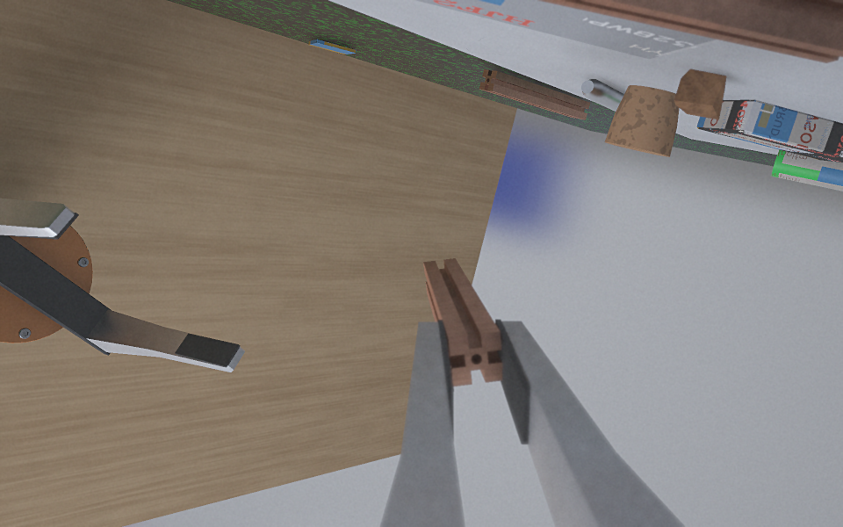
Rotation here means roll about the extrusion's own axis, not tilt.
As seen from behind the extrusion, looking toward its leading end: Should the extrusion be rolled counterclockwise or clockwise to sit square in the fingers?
clockwise
